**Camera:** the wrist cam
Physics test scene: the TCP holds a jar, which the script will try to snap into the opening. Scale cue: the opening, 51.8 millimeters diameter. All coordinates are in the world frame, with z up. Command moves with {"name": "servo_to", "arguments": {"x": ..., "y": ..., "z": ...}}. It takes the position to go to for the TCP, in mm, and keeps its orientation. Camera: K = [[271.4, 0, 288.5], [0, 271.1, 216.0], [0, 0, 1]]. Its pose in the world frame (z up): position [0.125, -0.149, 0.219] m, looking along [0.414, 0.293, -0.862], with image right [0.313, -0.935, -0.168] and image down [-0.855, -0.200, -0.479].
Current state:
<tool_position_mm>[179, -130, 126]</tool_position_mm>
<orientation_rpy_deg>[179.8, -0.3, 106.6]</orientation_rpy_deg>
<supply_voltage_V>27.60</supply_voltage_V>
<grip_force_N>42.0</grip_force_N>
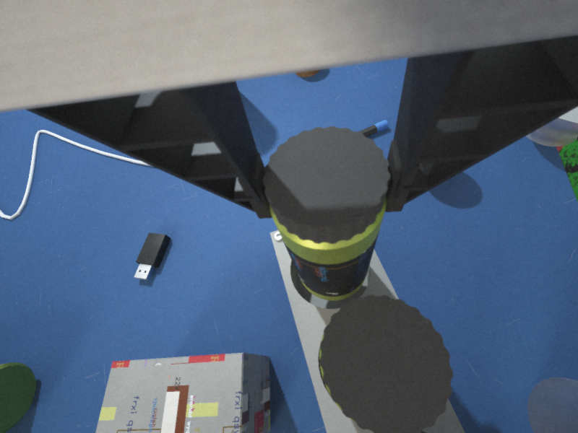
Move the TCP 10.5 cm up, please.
{"name": "servo_to", "arguments": {"x": 179, "y": -130, "z": 231}}
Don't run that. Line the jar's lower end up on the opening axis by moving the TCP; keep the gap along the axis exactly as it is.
{"name": "servo_to", "arguments": {"x": 180, "y": -128, "z": 126}}
